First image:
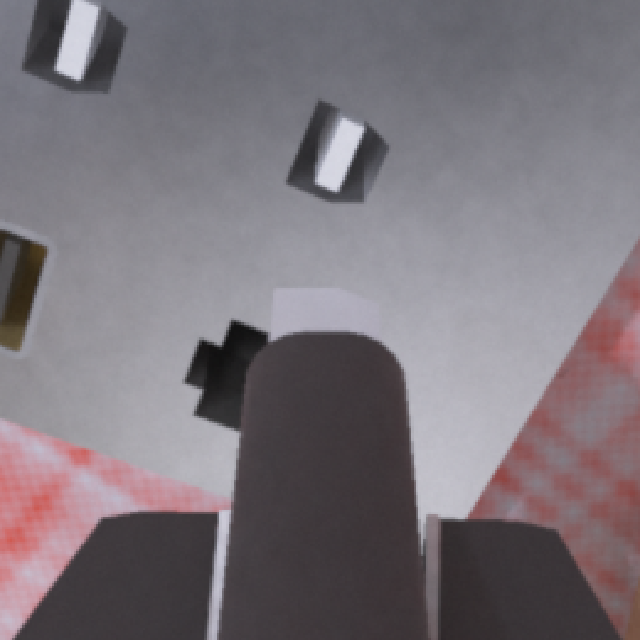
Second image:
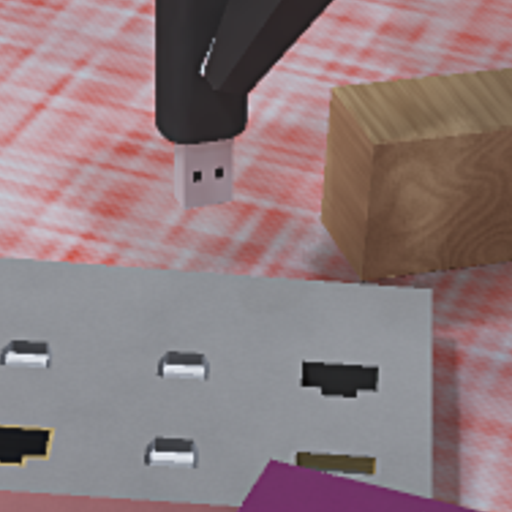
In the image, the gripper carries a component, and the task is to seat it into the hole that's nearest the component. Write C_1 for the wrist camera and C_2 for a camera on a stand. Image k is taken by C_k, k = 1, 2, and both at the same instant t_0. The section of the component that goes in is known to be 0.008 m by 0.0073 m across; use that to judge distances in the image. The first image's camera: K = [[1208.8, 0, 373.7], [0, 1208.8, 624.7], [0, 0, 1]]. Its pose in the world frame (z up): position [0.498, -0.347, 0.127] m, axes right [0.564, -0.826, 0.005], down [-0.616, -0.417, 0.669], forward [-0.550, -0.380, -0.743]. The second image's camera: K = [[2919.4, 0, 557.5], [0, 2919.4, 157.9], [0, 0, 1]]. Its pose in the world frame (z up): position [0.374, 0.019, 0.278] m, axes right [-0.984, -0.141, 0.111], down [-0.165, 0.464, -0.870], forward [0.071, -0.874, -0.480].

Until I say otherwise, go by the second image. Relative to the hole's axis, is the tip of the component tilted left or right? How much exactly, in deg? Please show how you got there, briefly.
Tip at (200, 195)
30 mm back along its center line: (202, 23)
If it were straight, that would be at (210, 24)
The difference has a component of 7.9 px left
At about 6.67 px/mm, that's 7.9 / 6.67 = 1.2 mm
Its rear end leans asin(1.2 / 30) = 2° that way, so its tip points right
Answer: 2 deg right
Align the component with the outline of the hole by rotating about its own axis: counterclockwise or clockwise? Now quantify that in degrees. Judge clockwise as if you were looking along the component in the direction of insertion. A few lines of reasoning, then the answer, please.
Across its tip, its midline runs from (175, 199) to (224, 191)
Matched to the hole, that would run from (174, 194) to (225, 196)
So it's rolled about 23° counterclockwise
Answer: 23 deg clockwise
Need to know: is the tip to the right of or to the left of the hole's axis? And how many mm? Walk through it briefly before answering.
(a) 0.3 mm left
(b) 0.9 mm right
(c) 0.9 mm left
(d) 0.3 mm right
Tip at (200, 195), hole at (184, 365)
Gap along the axis ≈ 31.7 mm
Pushed straight in, it lands at (189, 365)
Its miss has a component of 5.6 px right
Scale that way ≈ 6.25 px/mm
Offset = 5.6 / 6.25 = 0.9 mm
Answer: b
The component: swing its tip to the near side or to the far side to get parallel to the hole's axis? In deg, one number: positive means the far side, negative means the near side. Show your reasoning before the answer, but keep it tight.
If it were straight, the component would be seen about 60° from end-on
It's seen about 60° from end-on
Its rear end leans 60 - 60 = 0°
Answer: 0
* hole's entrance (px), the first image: (339, 159)
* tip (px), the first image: (327, 338)
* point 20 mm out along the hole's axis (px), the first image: (335, 256)
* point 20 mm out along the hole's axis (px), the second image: (190, 259)
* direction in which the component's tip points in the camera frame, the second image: [-0.07, 0.88, 0.48]
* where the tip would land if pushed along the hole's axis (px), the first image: (335, 168)
